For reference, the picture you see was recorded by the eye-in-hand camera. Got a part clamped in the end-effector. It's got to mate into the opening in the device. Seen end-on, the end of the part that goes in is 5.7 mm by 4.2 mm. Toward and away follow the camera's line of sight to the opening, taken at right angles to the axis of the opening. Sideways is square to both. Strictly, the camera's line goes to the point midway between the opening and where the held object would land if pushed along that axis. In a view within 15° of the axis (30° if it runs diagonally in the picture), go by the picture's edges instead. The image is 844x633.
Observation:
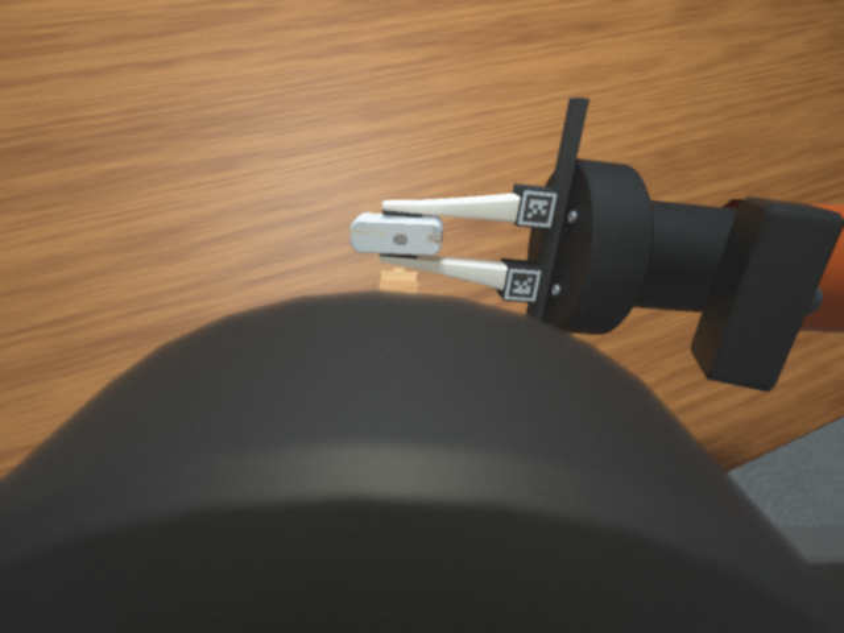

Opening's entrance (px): [400, 239]
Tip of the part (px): [399, 273]
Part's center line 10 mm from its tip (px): [398, 281]
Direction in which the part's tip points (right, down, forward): [-0.03, -0.38, 0.93]
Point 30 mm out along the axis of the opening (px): [391, 258]
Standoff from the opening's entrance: 29 mm
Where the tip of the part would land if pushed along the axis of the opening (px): [407, 253]

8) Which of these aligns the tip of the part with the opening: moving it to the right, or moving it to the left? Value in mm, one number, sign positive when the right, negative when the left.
-5

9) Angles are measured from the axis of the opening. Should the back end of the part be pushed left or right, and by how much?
Left, 5.8°

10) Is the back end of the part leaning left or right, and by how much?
Right, 5.8°

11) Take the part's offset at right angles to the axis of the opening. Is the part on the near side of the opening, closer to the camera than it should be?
No
